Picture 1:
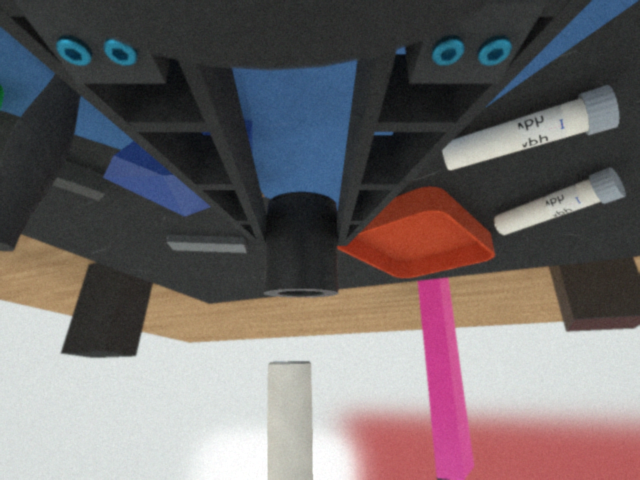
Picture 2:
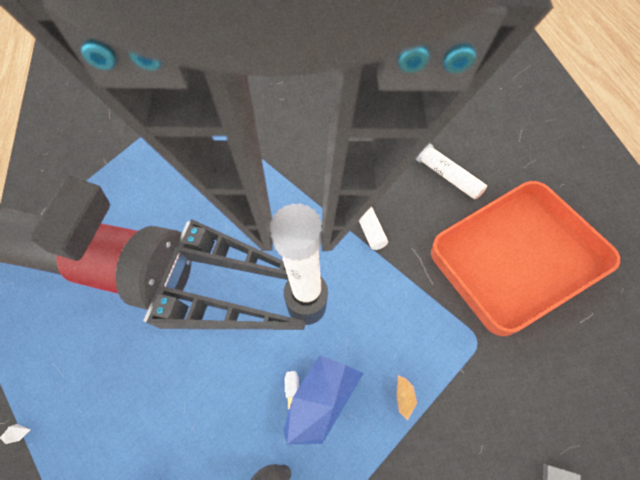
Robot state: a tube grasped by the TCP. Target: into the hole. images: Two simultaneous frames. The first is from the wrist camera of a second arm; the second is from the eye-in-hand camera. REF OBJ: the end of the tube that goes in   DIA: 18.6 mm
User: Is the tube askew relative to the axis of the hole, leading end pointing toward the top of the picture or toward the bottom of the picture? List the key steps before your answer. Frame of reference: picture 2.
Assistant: Leading end at (306, 288)
50 mm back along its center line: (301, 259)
If it were straight, that would be at (305, 262)
The difference has a component of 3.1 px toward the top of the picture
At about 1.77 px/mm, that's 3.1 / 1.77 = 1.8 mm
Its tail end leans asin(1.8 / 50) = 2° that way, so its leading end points toward the bottom of the picture
=> down
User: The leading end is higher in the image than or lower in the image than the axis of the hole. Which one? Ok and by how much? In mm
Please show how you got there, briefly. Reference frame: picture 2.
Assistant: Leading end at (306, 288), hole at (305, 292)
Gap along the axis ≈ 28.7 mm
Pushed straight in, it lands at (307, 299)
Its miss has a component of 7.1 px toward the bottom of the picture
Scale that way ≈ 1.34 px/mm
Offset = 7.1 / 1.34 = 5.3 mm
=> lower, 5.3 mm
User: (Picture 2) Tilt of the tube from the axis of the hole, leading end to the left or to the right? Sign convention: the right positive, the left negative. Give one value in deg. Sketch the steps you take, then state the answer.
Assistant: Leading end at (306, 288)
50 mm back along its center line: (301, 259)
If it were straight, that would be at (305, 262)
The difference has a component of 3.7 px to the left
At about 1.87 px/mm, that's 3.7 / 1.87 = 2.0 mm
Its tail end leans asin(2.0 / 50) = 2° that way, so its leading end points to the right
=> 2
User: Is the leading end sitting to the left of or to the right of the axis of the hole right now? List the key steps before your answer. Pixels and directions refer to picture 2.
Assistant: Leading end at (306, 288), hole at (305, 292)
Gap along the axis ≈ 28.7 mm
Pushed straight in, it lands at (307, 299)
Its miss has a component of 1.5 px to the right
Scale that way ≈ 1.36 px/mm
Offset = 1.5 / 1.36 = 1.1 mm
=> right
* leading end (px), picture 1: (289, 361)
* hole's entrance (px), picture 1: (301, 293)
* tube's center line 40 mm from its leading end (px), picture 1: (290, 468)
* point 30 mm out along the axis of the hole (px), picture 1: (300, 365)
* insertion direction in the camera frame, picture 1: [0.00, -0.96, 0.27]
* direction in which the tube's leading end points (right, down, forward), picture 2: [0.04, 0.44, 0.90]
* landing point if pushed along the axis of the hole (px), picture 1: (290, 294)
